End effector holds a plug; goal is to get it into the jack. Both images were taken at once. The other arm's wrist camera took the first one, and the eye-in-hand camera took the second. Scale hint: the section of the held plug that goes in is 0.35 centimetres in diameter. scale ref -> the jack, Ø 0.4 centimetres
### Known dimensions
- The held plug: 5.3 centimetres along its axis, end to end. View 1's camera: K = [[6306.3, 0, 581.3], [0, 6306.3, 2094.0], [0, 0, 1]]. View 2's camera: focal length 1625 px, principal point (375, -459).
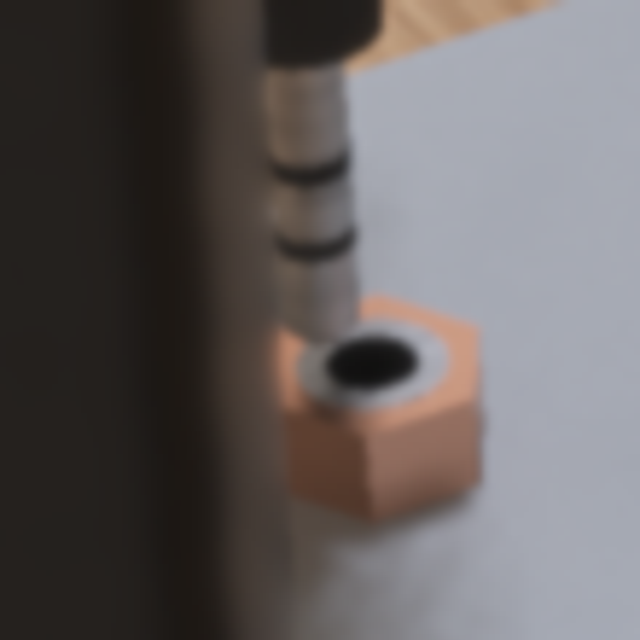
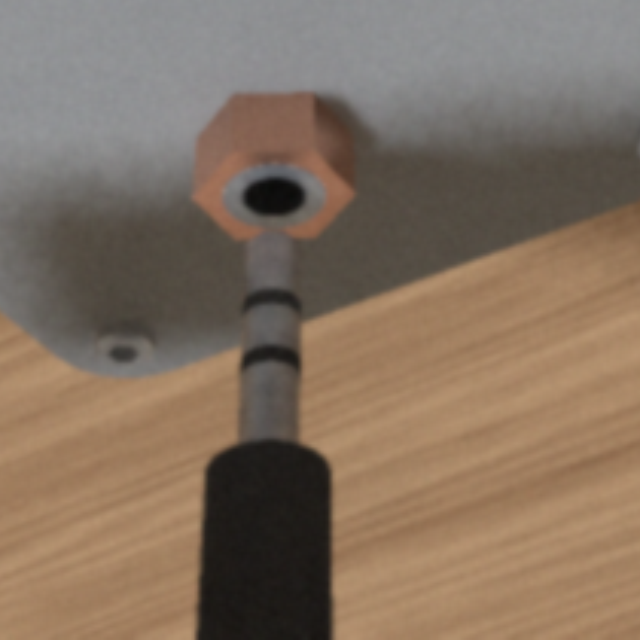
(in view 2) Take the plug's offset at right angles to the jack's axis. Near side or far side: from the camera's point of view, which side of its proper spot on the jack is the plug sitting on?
Far side

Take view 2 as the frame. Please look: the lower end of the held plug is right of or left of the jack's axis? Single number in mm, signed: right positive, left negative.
0.0

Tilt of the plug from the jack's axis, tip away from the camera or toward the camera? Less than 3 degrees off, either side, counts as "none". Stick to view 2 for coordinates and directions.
none

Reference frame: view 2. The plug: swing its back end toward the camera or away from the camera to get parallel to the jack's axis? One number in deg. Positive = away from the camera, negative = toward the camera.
1
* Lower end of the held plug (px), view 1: (320, 328)
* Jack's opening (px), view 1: (372, 364)
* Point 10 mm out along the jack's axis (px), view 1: (355, 152)
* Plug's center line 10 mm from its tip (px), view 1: (305, 113)
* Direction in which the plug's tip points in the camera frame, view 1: [0.03, 0.65, 0.76]
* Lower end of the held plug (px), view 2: (273, 241)
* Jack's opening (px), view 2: (274, 196)
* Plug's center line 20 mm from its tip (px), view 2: (265, 593)
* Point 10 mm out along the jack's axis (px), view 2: (272, 352)
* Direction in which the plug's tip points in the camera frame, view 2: [-0.03, -0.54, 0.84]
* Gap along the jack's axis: 1.8 mm
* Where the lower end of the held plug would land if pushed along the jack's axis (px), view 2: (273, 216)
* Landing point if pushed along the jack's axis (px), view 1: (323, 364)
